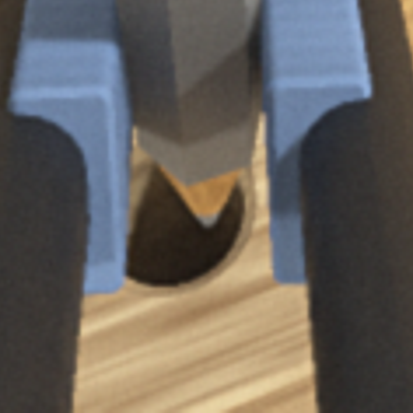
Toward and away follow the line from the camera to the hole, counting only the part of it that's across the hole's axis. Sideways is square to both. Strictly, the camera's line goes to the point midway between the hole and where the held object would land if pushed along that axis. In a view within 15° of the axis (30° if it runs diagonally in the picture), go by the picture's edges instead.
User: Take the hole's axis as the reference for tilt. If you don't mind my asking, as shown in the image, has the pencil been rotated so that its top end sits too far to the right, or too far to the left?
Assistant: Its top end sits 7° too far to the right.
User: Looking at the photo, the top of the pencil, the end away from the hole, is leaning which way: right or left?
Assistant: right
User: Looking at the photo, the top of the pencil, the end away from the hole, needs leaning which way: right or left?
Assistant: left
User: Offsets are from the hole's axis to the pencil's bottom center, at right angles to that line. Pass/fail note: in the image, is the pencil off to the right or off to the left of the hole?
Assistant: Off to the right
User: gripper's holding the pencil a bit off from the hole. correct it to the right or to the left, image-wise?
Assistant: to the left
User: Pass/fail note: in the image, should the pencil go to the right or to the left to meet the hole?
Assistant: To the left
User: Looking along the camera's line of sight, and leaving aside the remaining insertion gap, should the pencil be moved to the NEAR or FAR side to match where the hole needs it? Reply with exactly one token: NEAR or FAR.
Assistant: FAR
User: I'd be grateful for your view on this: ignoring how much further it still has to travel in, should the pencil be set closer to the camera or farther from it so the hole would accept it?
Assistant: farther
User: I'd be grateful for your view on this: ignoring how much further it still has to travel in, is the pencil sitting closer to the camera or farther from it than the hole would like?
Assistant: closer
